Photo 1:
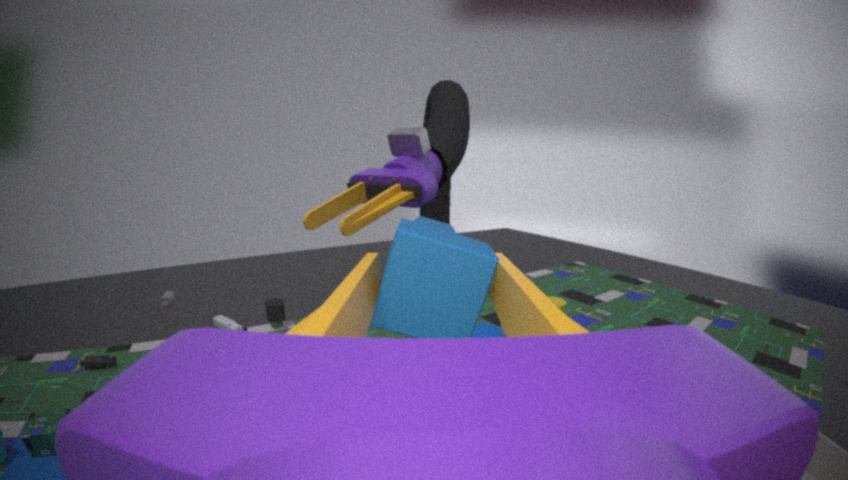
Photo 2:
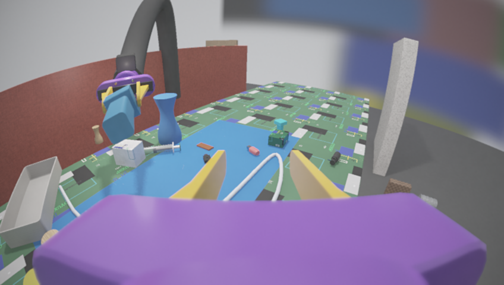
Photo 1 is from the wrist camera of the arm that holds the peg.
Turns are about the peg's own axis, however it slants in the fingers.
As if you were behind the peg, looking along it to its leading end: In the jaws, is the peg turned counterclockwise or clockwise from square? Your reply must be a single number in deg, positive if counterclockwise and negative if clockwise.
-16.8
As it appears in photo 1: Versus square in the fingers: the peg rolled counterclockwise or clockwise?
clockwise
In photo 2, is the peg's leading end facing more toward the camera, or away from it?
toward
